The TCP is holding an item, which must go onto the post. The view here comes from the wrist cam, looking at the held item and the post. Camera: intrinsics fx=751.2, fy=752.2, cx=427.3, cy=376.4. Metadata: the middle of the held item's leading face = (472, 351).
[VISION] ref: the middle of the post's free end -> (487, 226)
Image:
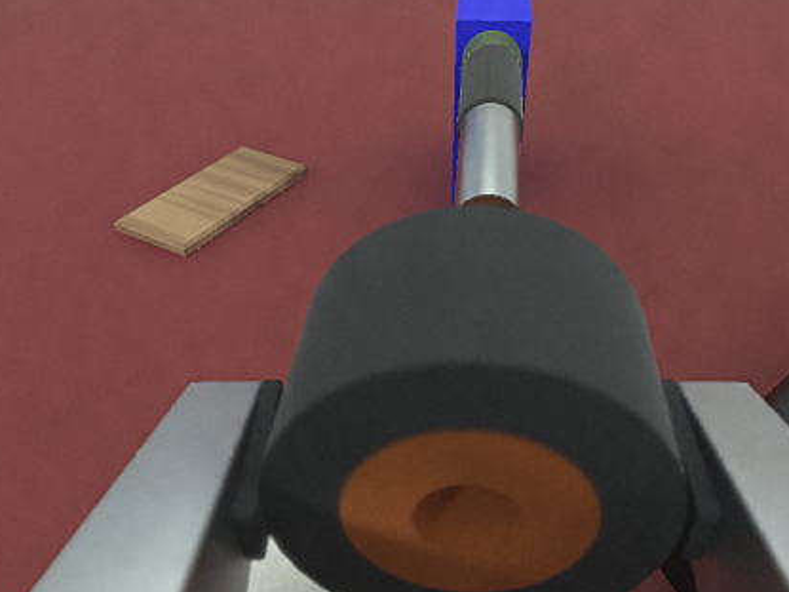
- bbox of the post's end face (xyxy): [452, 194, 523, 256]
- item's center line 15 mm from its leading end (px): (469, 468)
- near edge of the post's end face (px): (489, 194)
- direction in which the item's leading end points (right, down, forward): [0.06, -0.67, 0.74]
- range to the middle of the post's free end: 9.2 cm
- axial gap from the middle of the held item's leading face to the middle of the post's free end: 23 mm
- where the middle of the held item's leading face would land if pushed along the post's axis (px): (478, 226)
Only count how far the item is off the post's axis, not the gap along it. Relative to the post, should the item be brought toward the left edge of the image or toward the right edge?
It should be brought toward the right edge.
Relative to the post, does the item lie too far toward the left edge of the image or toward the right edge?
It lies too far toward the left edge.
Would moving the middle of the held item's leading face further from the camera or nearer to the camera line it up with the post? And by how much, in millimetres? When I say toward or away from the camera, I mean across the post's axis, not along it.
0 mm
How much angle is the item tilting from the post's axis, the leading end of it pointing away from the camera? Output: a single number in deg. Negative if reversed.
0
